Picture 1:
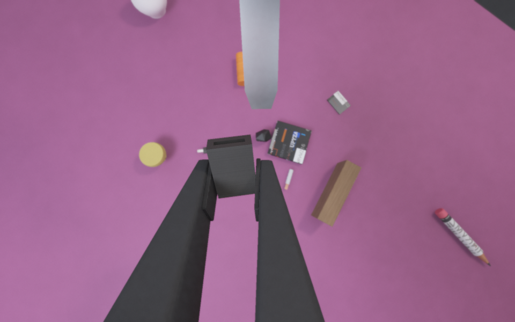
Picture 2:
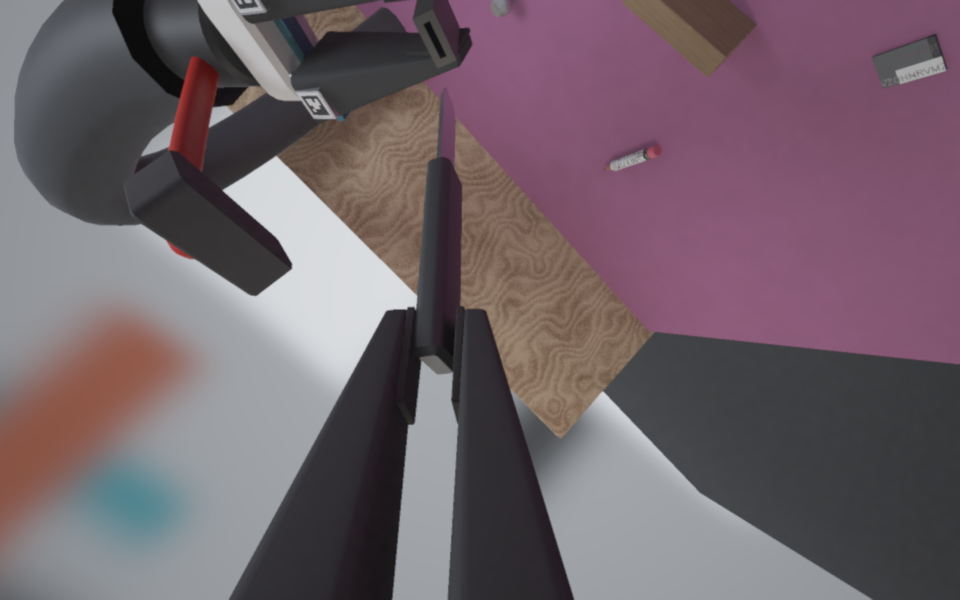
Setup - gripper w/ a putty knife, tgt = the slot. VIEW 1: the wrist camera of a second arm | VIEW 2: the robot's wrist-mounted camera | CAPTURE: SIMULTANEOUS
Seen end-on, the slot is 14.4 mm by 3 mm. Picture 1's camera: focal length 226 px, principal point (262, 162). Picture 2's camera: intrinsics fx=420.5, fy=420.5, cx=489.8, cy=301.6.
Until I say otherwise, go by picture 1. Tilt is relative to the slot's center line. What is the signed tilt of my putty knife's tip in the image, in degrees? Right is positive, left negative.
-3°

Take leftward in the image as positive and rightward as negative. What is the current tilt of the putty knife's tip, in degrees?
3°

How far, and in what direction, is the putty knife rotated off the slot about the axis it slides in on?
7 degrees clockwise

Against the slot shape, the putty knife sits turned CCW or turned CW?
CW

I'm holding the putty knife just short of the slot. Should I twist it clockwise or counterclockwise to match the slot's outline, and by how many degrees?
Counterclockwise, 7 degrees.

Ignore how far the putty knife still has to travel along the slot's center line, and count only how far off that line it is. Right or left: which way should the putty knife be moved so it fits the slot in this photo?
left

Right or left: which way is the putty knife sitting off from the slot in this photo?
right

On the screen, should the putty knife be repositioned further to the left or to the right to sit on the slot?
It should be repositioned further to the left.

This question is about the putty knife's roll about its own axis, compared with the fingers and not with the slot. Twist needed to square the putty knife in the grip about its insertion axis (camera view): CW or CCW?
CW

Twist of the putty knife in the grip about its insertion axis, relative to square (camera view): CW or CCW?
CCW

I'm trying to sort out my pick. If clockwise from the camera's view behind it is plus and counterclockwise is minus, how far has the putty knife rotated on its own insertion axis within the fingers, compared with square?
-15°
